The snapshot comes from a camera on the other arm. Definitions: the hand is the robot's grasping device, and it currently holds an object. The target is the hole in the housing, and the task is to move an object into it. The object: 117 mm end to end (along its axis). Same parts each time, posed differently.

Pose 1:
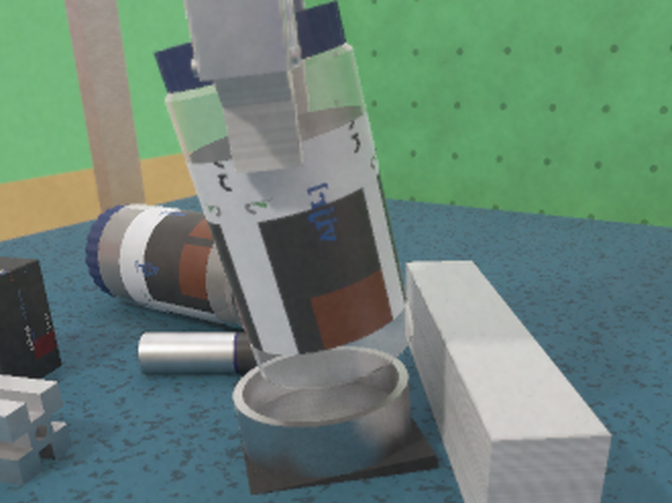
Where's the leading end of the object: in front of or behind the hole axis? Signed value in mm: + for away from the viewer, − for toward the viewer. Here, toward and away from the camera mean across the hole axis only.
-0.9
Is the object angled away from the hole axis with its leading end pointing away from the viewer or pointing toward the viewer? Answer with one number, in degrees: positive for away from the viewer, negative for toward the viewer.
2
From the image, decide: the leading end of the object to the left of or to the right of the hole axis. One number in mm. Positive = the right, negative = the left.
8.2
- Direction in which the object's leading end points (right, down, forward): [0.24, 0.84, 0.48]

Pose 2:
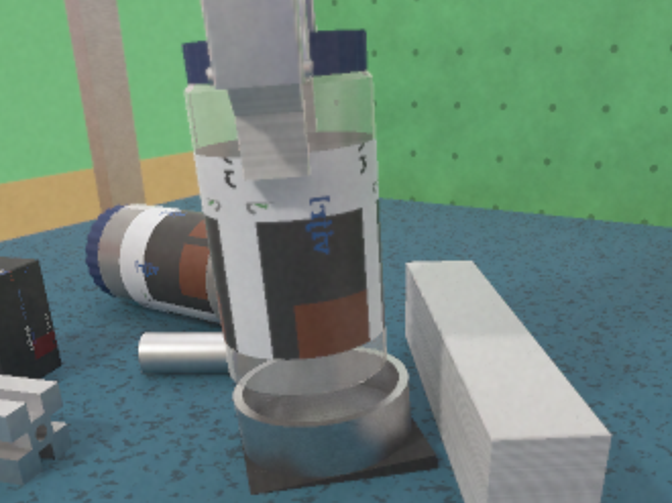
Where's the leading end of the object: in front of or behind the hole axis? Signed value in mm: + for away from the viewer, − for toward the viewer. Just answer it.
-0.2
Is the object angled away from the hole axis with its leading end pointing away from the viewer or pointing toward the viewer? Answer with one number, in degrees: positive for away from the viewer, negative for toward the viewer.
-1
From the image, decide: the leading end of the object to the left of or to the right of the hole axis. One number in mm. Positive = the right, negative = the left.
-3.8
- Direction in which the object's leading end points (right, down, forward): [0.07, 0.90, 0.44]

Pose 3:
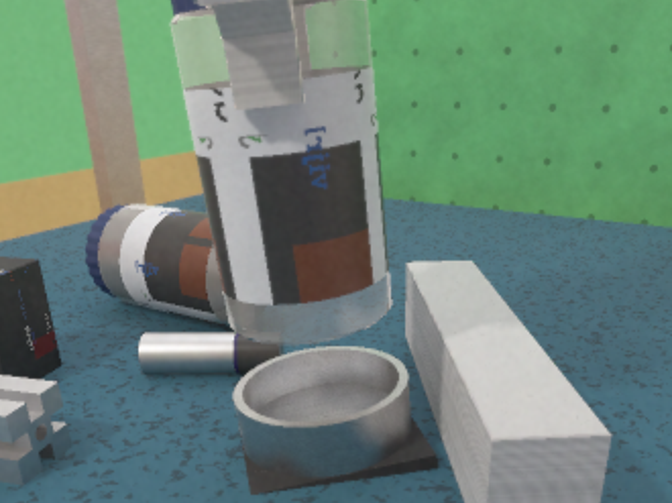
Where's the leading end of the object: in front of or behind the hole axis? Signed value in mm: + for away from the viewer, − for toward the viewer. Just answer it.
0.0
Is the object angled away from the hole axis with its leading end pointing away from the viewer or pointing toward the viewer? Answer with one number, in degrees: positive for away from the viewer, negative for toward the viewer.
0
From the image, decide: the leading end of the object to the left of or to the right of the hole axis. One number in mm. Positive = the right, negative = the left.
0.0
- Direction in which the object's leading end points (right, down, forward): [0.11, 0.88, 0.45]

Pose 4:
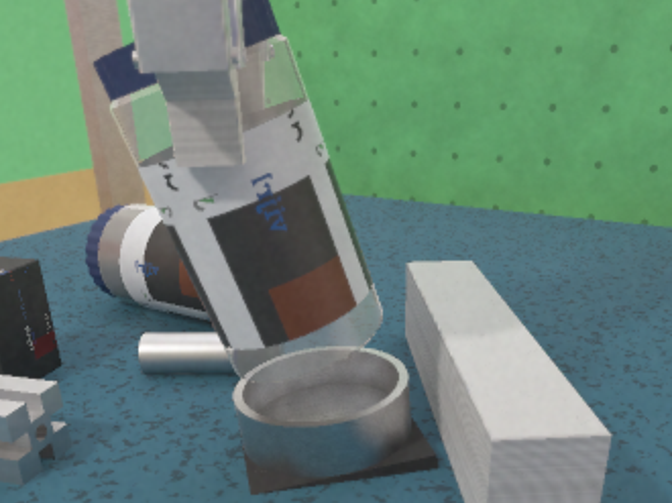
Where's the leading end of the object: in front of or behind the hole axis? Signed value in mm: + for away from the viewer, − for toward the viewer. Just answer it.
1.7
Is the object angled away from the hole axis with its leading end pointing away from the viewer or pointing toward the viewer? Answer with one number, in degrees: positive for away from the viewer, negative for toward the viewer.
0
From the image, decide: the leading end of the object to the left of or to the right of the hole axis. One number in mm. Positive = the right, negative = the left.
-2.2
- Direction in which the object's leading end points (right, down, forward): [0.33, 0.83, 0.45]

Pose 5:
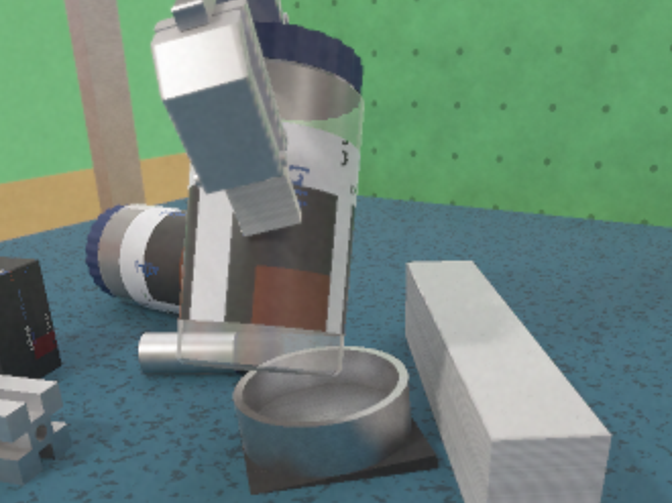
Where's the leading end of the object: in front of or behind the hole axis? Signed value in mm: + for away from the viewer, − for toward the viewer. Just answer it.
-8.3
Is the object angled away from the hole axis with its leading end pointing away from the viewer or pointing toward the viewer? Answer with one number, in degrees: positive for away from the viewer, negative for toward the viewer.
-24
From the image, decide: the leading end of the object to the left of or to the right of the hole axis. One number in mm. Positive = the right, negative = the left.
-23.1
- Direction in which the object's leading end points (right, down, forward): [-0.09, 1.00, 0.04]

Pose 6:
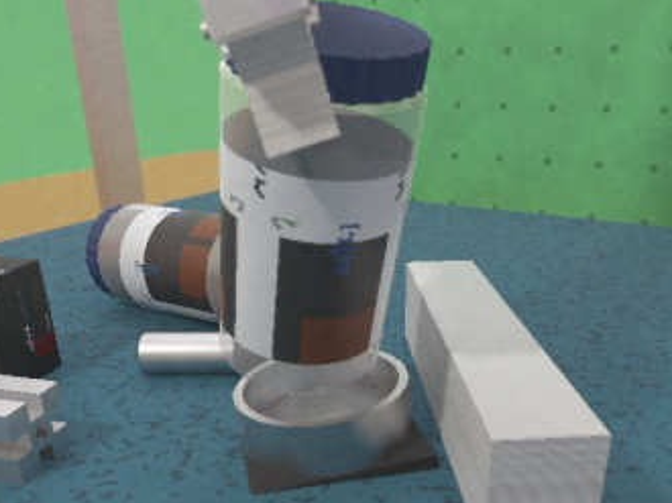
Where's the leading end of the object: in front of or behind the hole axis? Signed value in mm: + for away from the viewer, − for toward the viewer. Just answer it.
2.8
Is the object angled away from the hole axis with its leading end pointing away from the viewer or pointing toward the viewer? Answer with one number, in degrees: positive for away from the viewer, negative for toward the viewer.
15
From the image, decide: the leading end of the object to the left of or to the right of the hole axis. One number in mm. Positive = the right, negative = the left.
-6.3
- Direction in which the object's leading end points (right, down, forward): [-0.12, 0.75, 0.65]

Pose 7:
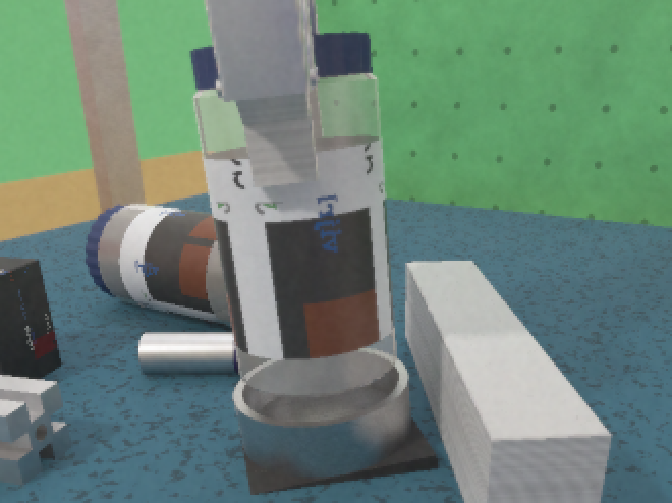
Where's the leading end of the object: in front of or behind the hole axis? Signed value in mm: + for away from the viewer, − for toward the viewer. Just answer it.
0.0
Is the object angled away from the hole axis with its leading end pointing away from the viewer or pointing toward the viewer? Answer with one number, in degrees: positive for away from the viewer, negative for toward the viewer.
-3
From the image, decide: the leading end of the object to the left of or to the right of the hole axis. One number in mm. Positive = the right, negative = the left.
0.2
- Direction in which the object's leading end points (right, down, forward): [0.09, 0.91, 0.41]

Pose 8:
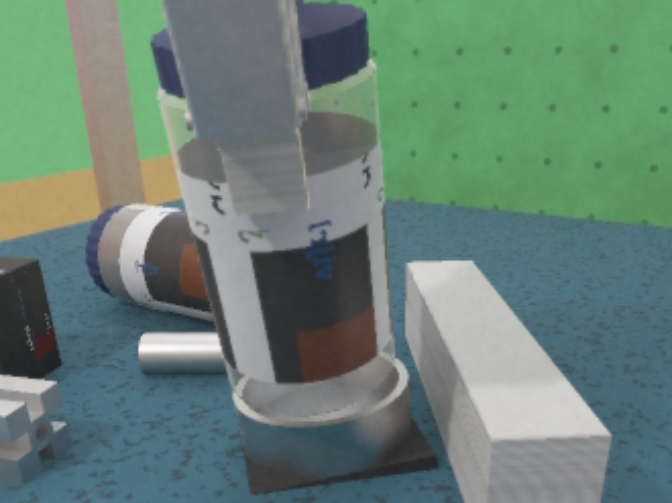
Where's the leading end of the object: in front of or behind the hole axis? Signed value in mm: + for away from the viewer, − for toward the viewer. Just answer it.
-14.1
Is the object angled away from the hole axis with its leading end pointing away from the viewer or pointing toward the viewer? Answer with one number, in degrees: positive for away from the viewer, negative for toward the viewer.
11
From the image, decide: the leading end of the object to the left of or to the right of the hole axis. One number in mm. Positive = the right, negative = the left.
-2.3
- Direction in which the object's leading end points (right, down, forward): [0.10, 0.79, 0.61]
